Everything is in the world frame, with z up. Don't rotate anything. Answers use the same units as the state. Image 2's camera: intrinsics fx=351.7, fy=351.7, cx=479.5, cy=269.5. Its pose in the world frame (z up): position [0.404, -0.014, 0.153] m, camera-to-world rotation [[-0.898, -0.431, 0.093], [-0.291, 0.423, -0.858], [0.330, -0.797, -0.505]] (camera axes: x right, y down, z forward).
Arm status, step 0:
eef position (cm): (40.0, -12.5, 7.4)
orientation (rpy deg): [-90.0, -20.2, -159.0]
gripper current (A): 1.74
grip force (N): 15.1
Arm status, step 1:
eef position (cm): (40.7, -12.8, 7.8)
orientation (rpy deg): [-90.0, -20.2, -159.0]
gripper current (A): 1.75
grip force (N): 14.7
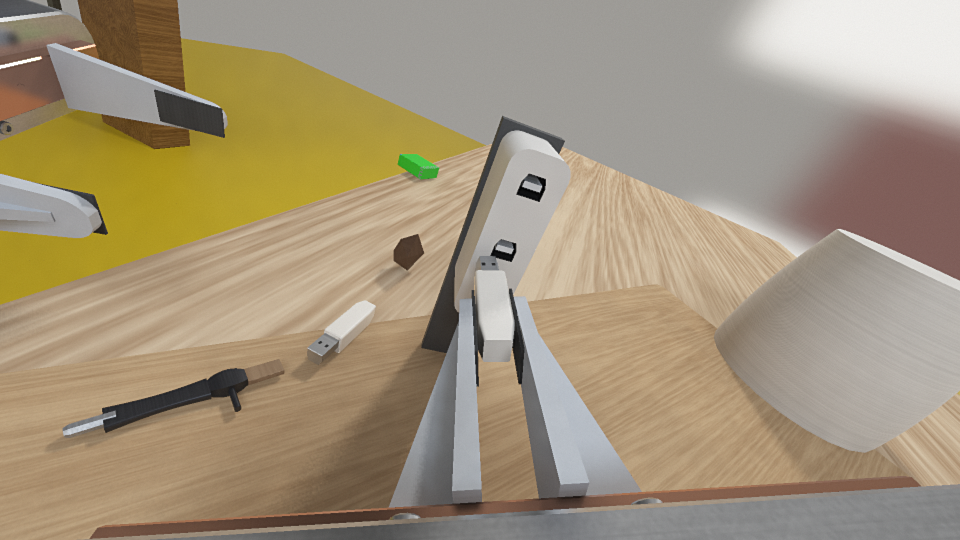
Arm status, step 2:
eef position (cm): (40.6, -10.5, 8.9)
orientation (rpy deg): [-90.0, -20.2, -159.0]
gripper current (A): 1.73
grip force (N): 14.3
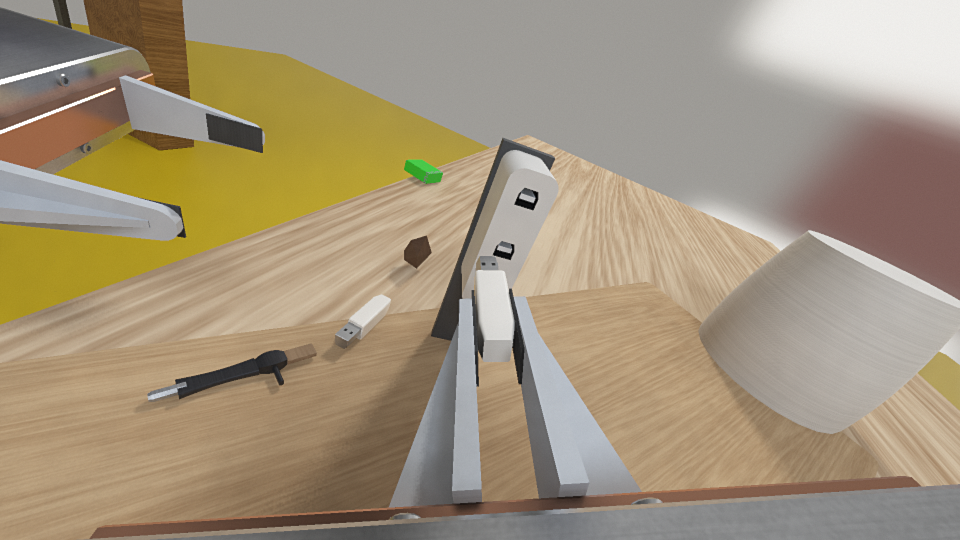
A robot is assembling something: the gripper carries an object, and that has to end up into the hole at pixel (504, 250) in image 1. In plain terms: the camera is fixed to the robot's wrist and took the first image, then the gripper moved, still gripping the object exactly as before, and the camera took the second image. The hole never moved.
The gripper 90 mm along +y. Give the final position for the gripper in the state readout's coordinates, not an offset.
(40.6, -1.5, 8.9)
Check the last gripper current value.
1.73 A
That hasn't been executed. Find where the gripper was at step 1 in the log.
(40.7, -12.8, 7.8)
